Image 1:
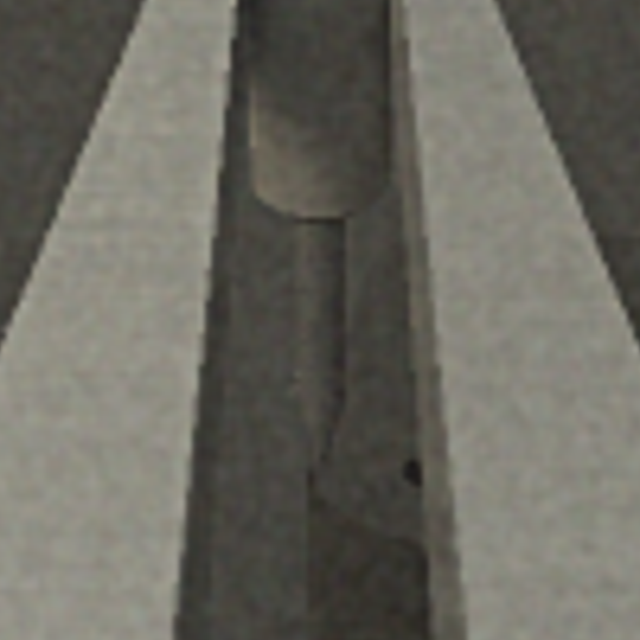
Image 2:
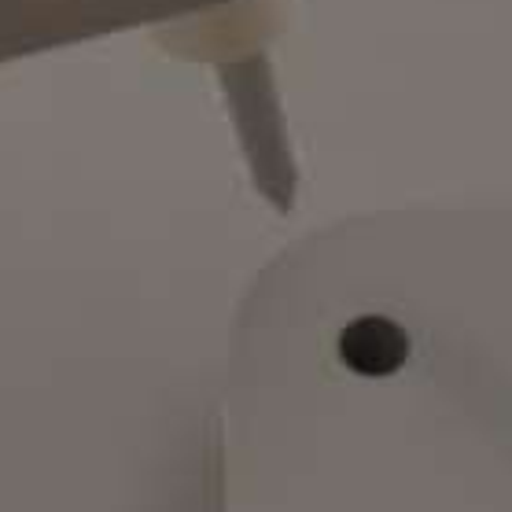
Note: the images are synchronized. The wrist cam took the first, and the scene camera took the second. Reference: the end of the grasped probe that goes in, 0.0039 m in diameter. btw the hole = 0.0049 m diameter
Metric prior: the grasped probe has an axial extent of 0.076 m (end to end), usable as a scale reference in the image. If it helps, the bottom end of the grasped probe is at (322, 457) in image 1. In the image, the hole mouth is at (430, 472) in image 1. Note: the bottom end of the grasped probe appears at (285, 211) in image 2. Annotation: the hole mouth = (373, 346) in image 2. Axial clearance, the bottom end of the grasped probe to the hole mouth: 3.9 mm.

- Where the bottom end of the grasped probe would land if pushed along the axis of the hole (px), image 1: (322, 500)

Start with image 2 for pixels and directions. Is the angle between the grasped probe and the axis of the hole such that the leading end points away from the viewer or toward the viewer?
Away
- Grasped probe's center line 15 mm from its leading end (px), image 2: (250, 95)

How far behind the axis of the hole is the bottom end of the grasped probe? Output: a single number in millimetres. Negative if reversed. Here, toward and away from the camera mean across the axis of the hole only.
8

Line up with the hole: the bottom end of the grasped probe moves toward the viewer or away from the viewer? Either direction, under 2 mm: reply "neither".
Toward
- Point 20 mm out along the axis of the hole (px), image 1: (433, 253)
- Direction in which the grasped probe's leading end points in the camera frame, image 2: [0.20, 0.59, 0.78]
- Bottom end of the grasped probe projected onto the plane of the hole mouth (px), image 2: (284, 241)

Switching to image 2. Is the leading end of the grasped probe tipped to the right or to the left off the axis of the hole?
Right

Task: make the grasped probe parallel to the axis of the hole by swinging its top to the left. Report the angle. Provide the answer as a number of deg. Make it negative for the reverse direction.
-10

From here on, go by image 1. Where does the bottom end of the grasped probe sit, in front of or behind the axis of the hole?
In front

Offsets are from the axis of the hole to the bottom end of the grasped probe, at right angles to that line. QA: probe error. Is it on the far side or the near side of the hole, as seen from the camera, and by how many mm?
Near side, 4 mm
